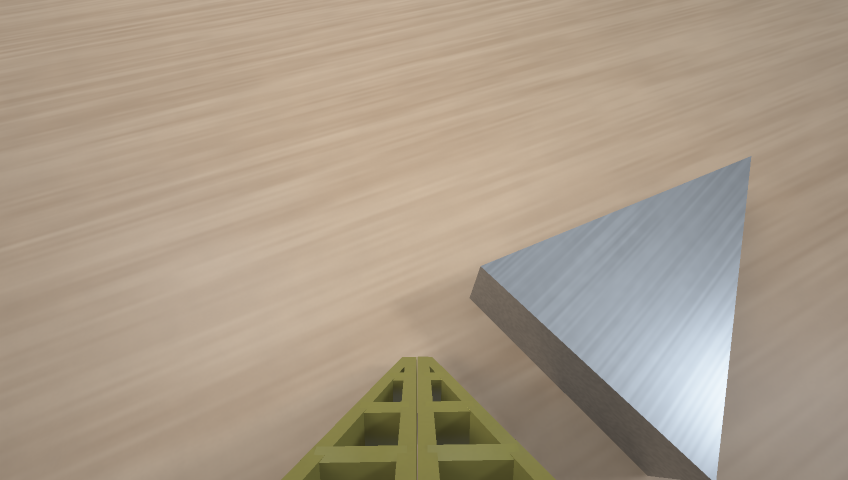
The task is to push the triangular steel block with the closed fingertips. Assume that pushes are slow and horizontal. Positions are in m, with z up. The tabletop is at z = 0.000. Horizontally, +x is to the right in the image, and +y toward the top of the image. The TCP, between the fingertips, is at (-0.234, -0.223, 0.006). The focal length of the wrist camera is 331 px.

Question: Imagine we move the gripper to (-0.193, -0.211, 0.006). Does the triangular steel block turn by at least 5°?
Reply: No.

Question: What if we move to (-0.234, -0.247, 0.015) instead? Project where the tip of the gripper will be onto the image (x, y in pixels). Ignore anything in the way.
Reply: (415, 474)
